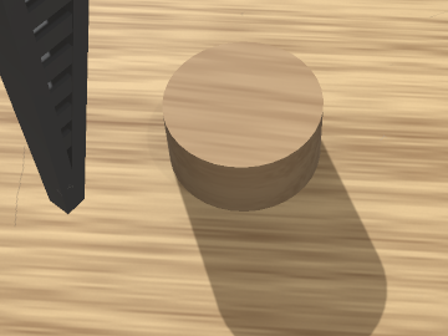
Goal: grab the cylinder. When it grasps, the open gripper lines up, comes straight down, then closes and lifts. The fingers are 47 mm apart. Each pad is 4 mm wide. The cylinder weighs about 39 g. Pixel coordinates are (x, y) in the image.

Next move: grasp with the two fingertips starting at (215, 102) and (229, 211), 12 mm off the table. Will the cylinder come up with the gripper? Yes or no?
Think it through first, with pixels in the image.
Way in: a finger hits the cylinder at (206, 76).
Answer: No
